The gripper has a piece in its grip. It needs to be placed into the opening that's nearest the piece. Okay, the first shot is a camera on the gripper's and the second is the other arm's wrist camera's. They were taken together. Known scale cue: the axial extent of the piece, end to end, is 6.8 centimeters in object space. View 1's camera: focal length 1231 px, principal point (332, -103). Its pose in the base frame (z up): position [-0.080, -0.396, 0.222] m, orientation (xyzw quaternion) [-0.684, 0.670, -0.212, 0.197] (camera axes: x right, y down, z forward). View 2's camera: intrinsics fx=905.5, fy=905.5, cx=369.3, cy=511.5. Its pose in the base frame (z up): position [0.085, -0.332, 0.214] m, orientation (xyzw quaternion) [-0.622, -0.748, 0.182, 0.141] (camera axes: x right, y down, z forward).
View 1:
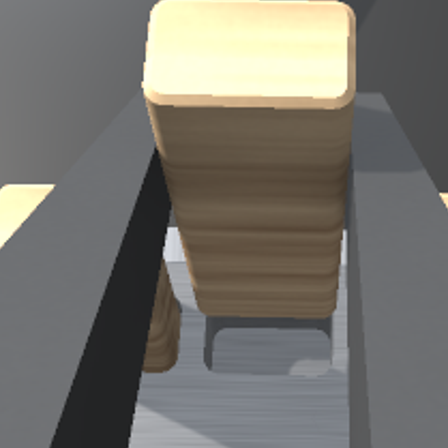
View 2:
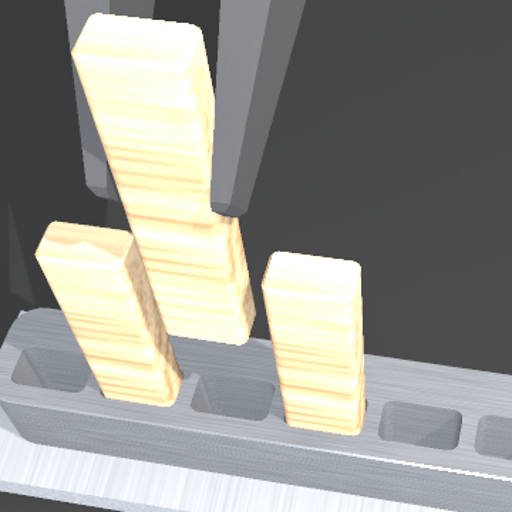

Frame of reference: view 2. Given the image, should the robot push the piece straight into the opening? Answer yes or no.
Yes. It's lined up and straight, so slide it straight in.
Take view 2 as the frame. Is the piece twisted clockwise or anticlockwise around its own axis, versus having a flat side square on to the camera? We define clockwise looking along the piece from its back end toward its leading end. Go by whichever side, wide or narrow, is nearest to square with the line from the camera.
Clockwise
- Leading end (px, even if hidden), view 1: (268, 278)
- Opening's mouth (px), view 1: (269, 334)
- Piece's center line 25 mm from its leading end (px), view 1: (263, 214)
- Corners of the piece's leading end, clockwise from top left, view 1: (206, 243), (331, 246), (331, 314), (201, 311)
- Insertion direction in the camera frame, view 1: [-0.03, 0.55, 0.83]
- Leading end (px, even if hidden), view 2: (211, 322)
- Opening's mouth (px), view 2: (233, 396)
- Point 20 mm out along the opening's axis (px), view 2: (219, 347)
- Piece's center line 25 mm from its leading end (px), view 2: (189, 240)
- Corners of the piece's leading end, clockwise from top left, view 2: (179, 301), (254, 311), (244, 344), (168, 333)
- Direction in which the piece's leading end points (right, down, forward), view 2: [0.01, 0.45, 0.89]
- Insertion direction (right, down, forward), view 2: [0.02, 0.45, 0.89]
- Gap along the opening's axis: 28.9 mm
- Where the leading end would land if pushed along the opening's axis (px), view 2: (231, 396)
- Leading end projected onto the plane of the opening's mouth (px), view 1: (271, 334)
